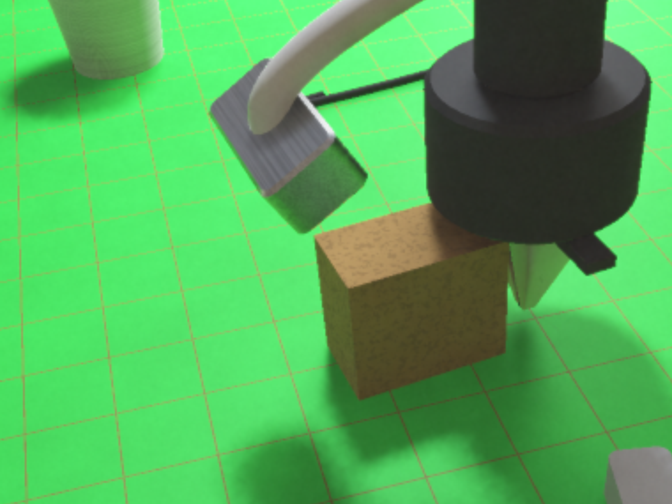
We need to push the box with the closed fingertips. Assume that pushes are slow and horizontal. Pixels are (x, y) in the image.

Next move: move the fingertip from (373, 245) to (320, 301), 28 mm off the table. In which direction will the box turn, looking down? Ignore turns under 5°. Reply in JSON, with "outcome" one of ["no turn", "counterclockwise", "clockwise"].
{"outcome": "counterclockwise"}
